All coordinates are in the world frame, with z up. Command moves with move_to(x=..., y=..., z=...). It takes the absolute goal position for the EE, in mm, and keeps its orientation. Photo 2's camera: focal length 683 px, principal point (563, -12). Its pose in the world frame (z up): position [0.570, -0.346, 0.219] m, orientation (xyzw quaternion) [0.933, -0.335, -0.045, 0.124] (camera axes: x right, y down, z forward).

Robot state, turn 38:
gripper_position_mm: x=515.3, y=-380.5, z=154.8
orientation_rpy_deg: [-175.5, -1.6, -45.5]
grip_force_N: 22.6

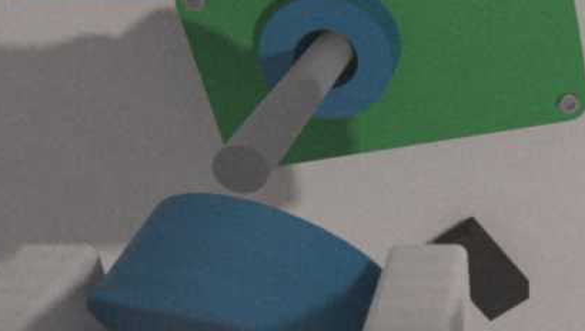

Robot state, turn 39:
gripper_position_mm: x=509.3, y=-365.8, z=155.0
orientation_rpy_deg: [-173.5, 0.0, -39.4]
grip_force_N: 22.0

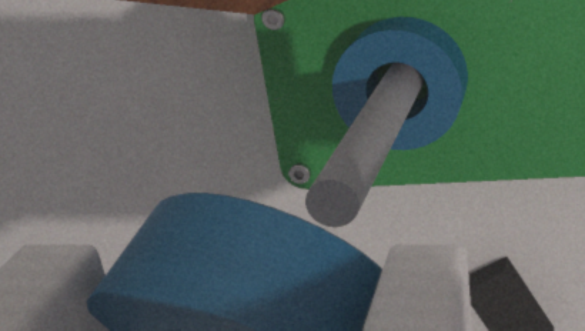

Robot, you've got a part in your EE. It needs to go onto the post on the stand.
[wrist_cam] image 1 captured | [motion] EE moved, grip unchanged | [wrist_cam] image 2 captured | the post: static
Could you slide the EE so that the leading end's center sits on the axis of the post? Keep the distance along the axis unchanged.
move_to(x=495.6, y=-372.3, z=155.0)
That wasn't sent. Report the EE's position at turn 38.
x=515.3, y=-380.5, z=154.8
